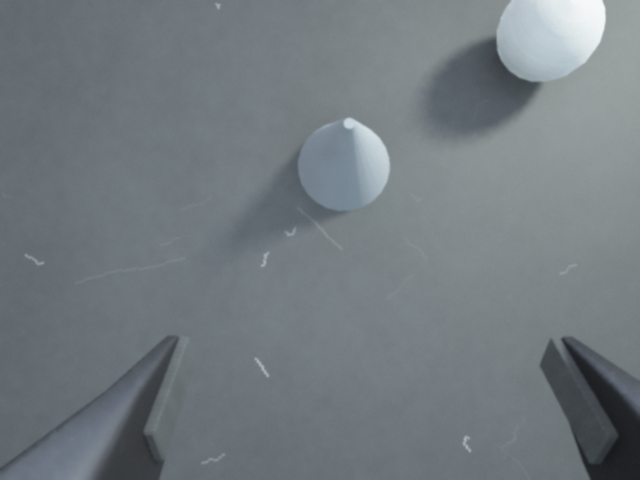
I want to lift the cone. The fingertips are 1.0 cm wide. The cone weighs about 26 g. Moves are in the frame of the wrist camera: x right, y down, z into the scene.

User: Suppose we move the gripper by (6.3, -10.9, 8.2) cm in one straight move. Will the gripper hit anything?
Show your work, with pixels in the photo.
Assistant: Path of the gripper's tip: (367, 350) to (490, 55)
Height above the table: 8.8 cm to 1.8 cm
After 9.2 cm, a finger hits the cone at (337, 135).
Answer: Yes.

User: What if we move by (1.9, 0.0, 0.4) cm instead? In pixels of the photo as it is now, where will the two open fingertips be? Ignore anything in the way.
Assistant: (269, 345) and (606, 346)

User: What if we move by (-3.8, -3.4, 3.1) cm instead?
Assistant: (105, 222) and (377, 221)

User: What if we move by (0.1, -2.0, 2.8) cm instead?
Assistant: (222, 265) and (500, 265)

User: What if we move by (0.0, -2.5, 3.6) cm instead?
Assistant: (224, 248) and (488, 248)
